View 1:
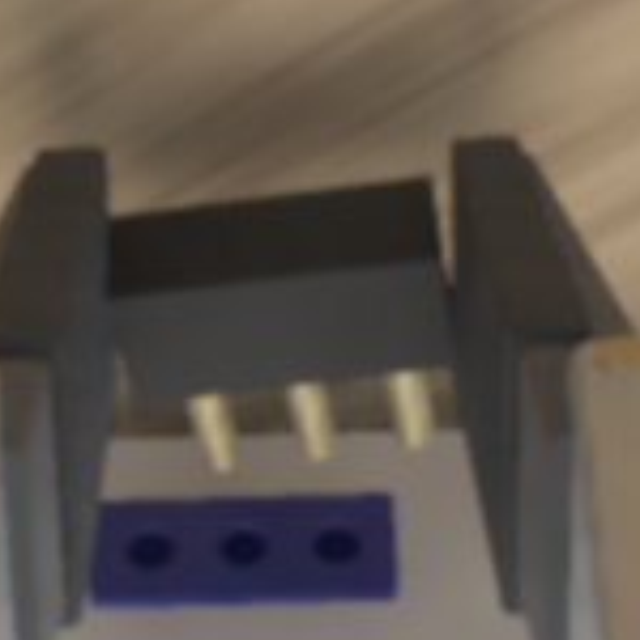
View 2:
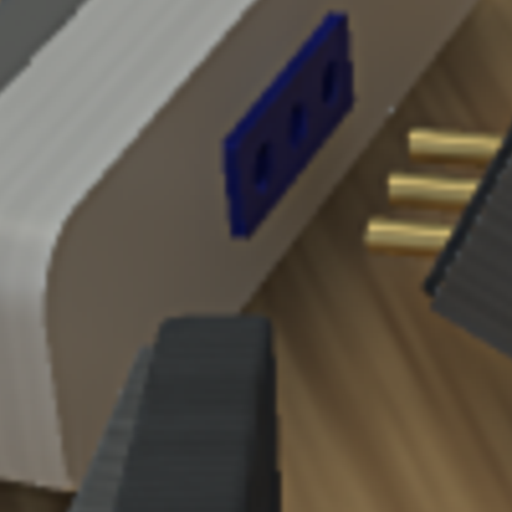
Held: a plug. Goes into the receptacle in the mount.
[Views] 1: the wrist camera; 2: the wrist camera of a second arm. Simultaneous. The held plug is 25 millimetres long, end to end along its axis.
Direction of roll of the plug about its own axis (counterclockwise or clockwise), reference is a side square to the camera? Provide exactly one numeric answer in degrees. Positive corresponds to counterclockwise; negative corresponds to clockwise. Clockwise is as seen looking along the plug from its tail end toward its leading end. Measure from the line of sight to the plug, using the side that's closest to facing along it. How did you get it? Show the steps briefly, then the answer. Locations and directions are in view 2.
Across its leading end, its midline runs from (391, 175) to (392, 202)
Square to the camera, that would run from (393, 173) to (390, 204)
So it's rolled about 32° counterclockwise
Final answer: 32
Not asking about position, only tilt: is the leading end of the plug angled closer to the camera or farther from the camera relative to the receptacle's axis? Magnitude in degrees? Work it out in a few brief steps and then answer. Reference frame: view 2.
Leading end at (392, 189)
10 mm back along its center line: (498, 198)
If it were straight, that would be at (494, 205)
The difference has a component of 4.5 px farther from the camera
At about 3.51 px/mm, that's 4.5 / 3.51 = 1.3 mm
Its tail end leans asin(1.3 / 10) = 7° that way, so its leading end points closer to the camera
Final answer: 7 degrees closer
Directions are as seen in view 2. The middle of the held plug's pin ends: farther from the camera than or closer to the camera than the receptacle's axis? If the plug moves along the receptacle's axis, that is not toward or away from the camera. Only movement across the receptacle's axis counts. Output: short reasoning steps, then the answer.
View 2: leading end at (392, 189), receptacle at (298, 124)
View 1: leading end at (318, 444), receptacle at (243, 544)
Let g be the gap along the axis, d the offset away from view 2's camera, and s the offset downward in view 2
s ≈ 4.6 mm
In view 2 it looks 9.3 mm out along the axis: 0.93 g + 0.37 d = 9.3
In view 1 it looks 6.6 mm across the axis (right is positive): -0.82 d + 0.57 s = 6.6
Solving: g = 11.9 mm, d = -4.9 mm
Final answer: Closer
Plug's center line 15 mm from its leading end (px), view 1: (289, 324)
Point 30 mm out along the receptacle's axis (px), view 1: (231, 313)
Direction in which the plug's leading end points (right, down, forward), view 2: [-0.98, -0.10, 0.18]
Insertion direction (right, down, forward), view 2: [-0.94, -0.17, 0.30]
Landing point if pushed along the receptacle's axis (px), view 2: (271, 170)
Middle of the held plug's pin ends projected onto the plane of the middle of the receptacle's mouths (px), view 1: (319, 530)
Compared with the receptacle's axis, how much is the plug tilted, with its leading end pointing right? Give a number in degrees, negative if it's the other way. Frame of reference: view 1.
8
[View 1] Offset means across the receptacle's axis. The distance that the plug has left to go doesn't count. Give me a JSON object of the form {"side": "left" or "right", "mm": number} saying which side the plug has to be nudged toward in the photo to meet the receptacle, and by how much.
{"side": "left", "mm": 6.5}
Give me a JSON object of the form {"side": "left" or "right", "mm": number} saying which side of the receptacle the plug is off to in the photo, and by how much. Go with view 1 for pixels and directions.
{"side": "right", "mm": 6.5}
